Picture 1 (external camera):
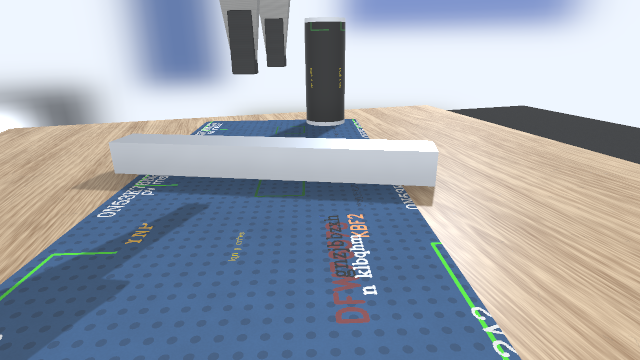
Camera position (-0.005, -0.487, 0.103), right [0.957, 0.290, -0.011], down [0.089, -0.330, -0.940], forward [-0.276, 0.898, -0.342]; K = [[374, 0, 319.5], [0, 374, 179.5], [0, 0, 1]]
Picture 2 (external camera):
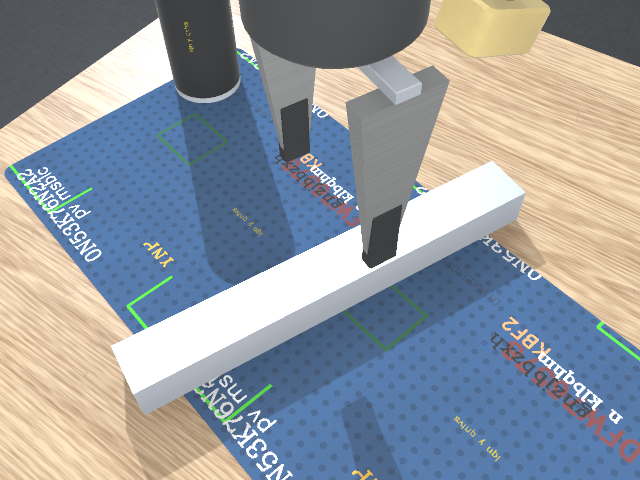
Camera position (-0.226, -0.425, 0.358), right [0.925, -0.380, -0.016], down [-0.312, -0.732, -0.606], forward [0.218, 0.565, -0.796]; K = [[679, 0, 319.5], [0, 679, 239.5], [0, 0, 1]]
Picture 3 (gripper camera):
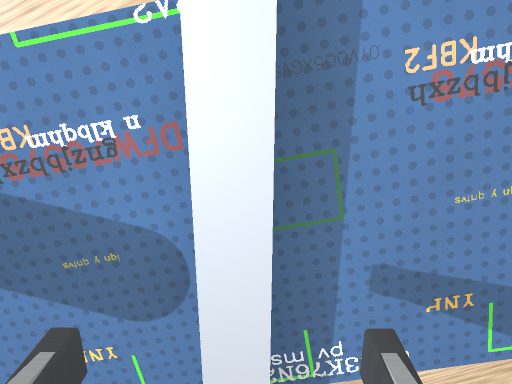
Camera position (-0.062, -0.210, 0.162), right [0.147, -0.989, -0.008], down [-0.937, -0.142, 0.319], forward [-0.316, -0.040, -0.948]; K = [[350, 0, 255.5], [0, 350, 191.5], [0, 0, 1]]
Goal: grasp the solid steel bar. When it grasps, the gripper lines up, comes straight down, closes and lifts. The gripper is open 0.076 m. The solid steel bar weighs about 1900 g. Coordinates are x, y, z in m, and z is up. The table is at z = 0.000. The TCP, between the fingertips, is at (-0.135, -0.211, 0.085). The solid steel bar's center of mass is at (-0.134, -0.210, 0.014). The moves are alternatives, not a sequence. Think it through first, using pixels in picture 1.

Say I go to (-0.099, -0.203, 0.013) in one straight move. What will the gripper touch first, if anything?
Path of the gripper's tip: (263, 69) to (311, 159)
Height above the table: 0.085 m to 0.013 m
Nothing is in the way.
Answer: Nothing

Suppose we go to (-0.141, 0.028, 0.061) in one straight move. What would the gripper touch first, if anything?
Path of the gripper's tip: (263, 69) to (334, 76)
Height above the table: 0.085 m to 0.061 m
After 0.154 m, a finger hits the can at (321, 17).
Answer: The can

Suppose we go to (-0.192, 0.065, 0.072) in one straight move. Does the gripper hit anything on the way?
Path of the gripper's tip: (263, 69) to (307, 66)
Height above the table: 0.085 m to 0.072 m
After 0.157 m, a finger hits the can at (311, 17).
Answer: Yes

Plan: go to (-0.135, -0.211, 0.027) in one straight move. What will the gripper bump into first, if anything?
Path of the gripper's tip: (263, 69) to (267, 142)
Height above the table: 0.085 m to 0.027 m
Nothing is in the way.
Answer: Nothing

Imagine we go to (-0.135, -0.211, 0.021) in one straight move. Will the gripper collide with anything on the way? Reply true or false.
Path of the gripper's tip: (263, 69) to (268, 149)
Height above the table: 0.085 m to 0.021 m
Nothing is in the way.
Answer: false
